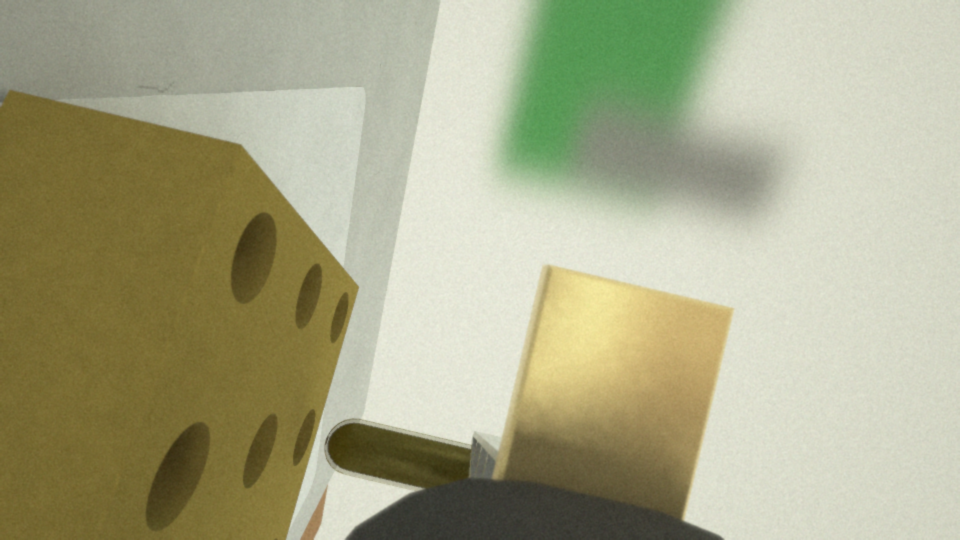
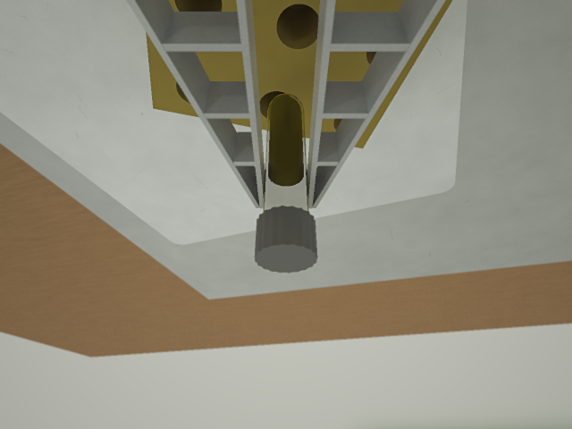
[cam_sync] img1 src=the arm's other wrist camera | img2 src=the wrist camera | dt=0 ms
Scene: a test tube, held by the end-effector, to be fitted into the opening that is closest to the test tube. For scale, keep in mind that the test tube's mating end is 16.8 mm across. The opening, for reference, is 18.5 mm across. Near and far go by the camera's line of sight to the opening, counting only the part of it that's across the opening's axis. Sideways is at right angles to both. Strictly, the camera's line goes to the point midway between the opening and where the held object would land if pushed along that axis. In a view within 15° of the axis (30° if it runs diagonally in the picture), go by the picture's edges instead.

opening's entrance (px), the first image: (304, 437)
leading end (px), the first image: (326, 440)
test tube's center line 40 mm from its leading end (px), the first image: (451, 469)
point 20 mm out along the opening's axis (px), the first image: (363, 450)
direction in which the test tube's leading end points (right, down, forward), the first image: [-0.97, -0.23, -0.01]
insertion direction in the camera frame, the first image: [-0.97, -0.23, -0.01]
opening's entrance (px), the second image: (276, 106)
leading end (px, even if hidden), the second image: (285, 101)
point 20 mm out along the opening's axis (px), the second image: (276, 133)
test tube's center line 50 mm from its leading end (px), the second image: (285, 182)
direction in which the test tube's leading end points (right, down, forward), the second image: [0.00, -0.82, 0.57]
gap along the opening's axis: 9.5 mm
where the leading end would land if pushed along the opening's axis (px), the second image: (285, 89)
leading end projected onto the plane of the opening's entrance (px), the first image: (296, 433)

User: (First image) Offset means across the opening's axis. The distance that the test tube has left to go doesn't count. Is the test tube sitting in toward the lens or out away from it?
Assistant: in

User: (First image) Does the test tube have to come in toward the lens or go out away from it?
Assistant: out

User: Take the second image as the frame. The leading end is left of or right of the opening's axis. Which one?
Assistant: right

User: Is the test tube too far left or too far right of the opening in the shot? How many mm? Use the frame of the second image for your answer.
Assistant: Right, 4.5 mm
